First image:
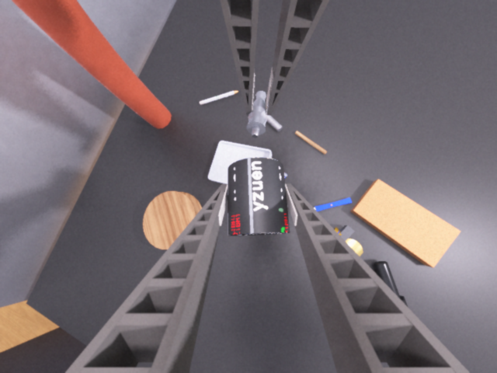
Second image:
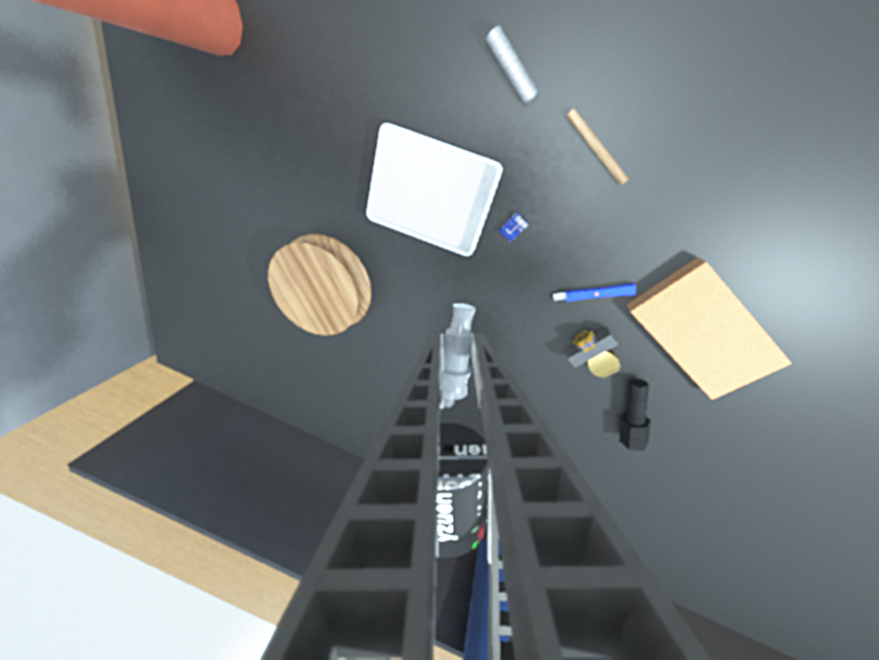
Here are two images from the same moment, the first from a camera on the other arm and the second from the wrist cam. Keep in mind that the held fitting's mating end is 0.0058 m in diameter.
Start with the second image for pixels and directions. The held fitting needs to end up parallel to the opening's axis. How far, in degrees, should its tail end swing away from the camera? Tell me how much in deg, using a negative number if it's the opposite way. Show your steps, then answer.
If it were straight, the held fitting would be seen about 52° from end-on
It's seen about 58° from end-on
Its tail end leans 58 - 52 = 6° farther from the camera, so its tip points closer to the camera
=> -6
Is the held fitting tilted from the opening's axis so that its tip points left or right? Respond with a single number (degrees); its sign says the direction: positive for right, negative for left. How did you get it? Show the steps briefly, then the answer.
Tip at [446, 404]
30 mm back along its center line: [457, 342]
If it were straight, that would be at [445, 344]
The difference has a component of 12.9 px right
At about 2.45 px/mm, that's 12.9 / 2.45 = 5.3 mm
Its tail end leans asin(5.3 / 30) = 10° that way, so its tip points left
=> -10
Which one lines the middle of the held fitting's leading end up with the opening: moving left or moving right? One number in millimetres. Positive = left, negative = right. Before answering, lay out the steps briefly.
Tip at [446, 404], opening at [447, 447]
Gap along the axis ≈ 27.5 mm
Pushed straight in, it lands at [447, 451]
Its miss has a component of 0.0 px right
Scale that way ≈ 2.07 px/mm
Offset = 0.0 / 2.07 = 0.0 mm
=> 0.0
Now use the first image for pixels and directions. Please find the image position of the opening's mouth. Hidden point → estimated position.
[256, 169]
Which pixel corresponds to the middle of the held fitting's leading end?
[254, 136]
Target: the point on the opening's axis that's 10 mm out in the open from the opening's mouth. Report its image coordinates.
[255, 157]
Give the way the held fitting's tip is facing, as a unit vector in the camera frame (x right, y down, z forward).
[-0.13, 0.91, -0.39]
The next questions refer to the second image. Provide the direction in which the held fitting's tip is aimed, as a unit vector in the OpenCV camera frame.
[-0.15, 0.93, 0.32]
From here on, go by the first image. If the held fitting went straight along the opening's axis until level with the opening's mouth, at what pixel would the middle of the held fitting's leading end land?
[256, 168]
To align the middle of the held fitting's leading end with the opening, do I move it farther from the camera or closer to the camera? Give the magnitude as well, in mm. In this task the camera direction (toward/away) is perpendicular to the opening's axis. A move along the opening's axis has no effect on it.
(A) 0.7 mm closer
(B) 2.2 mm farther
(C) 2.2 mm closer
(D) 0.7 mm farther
B
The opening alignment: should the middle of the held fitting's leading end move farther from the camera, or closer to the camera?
Farther
